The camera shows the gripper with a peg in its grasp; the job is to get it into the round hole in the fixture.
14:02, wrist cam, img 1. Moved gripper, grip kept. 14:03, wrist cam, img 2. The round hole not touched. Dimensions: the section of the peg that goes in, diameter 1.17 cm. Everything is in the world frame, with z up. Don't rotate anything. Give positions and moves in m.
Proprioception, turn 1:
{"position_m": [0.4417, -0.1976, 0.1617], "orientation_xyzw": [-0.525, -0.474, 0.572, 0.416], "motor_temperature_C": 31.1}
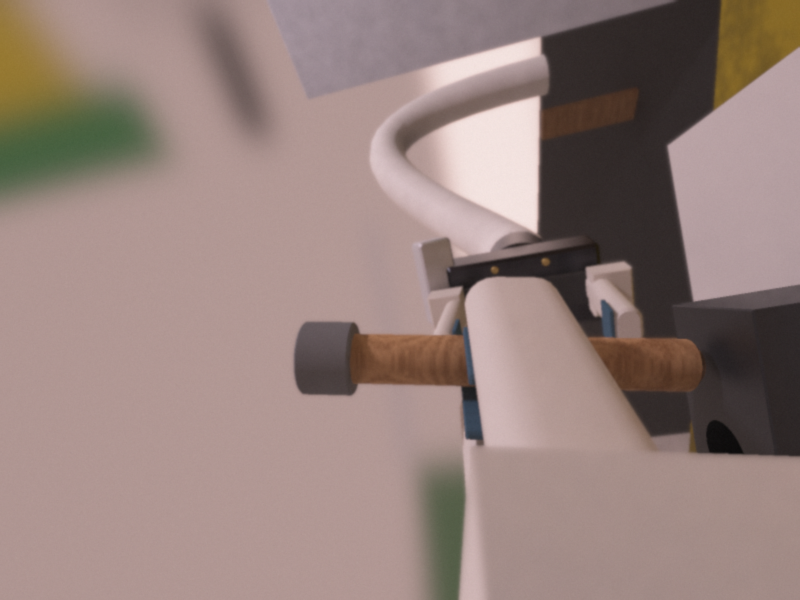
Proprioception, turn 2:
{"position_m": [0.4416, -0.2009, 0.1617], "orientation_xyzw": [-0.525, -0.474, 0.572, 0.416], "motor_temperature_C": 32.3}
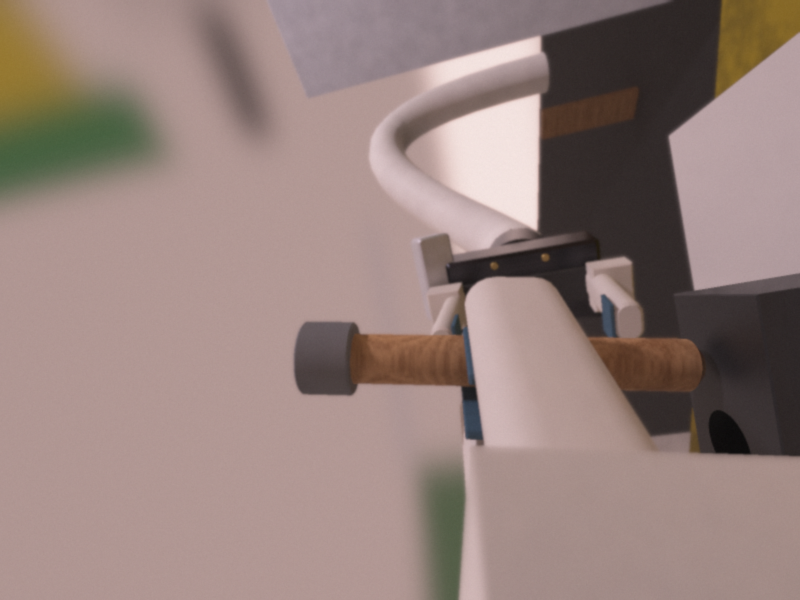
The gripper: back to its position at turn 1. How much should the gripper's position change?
[0.0001, 0.0033, 0.0000]

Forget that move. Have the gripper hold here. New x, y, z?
[0.4416, -0.2009, 0.1617]
